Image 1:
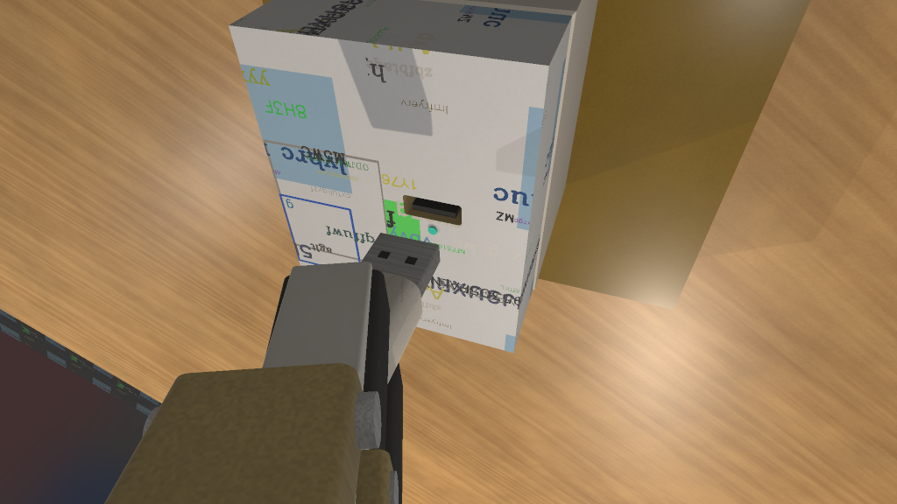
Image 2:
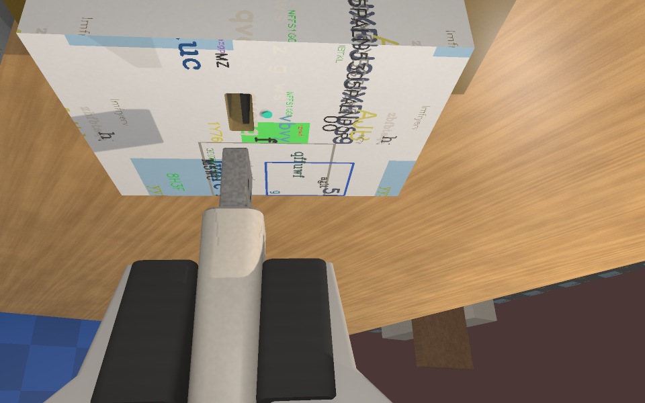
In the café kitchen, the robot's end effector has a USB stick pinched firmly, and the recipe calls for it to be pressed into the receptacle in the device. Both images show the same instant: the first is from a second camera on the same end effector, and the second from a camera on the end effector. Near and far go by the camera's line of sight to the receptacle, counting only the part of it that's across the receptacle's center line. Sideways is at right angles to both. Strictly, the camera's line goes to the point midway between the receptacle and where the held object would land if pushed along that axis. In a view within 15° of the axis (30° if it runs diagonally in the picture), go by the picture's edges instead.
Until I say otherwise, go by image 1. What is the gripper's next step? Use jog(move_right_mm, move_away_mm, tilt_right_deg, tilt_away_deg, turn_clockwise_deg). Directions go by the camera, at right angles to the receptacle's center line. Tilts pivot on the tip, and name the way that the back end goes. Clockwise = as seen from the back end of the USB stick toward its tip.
jog(0.1, -0.1, 0, 0, 1)
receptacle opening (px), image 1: [432, 210]
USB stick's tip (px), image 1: [410, 246]
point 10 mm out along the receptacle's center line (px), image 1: [414, 241]
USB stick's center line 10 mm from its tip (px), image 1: [389, 282]
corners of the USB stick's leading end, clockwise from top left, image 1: [380, 231], [439, 243], [440, 261], [383, 249]
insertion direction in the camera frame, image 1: [0.33, -0.66, 0.68]
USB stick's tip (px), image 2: [238, 163]
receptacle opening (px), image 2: [240, 113]
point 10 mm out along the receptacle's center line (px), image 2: [238, 156]
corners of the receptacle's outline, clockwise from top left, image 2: [224, 93], [251, 93], [254, 131], [229, 130]
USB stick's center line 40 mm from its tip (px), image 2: [227, 388]
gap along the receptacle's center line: 11 mm
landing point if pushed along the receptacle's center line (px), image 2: [240, 113]
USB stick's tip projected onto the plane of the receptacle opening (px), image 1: [431, 210]
